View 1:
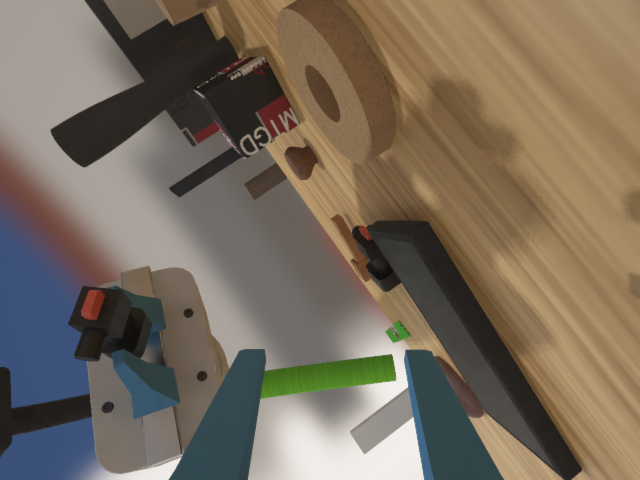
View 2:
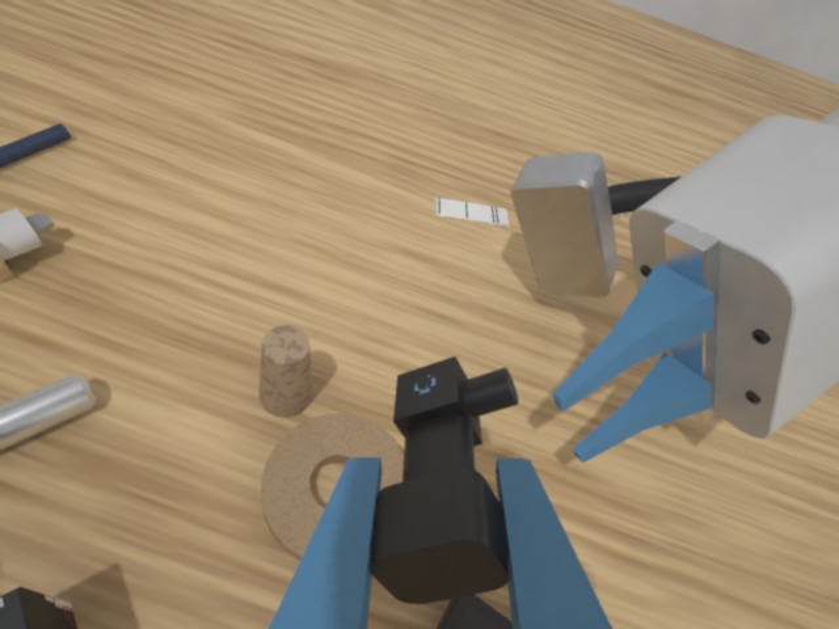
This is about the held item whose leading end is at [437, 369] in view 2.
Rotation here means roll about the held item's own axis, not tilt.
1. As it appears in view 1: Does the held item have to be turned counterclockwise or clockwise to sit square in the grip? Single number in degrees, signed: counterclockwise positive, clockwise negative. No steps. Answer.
23
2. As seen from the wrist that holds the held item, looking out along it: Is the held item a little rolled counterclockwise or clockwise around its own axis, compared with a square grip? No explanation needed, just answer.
Counterclockwise
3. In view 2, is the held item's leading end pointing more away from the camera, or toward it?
Away
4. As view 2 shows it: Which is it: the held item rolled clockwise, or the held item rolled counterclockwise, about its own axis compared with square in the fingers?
Counterclockwise
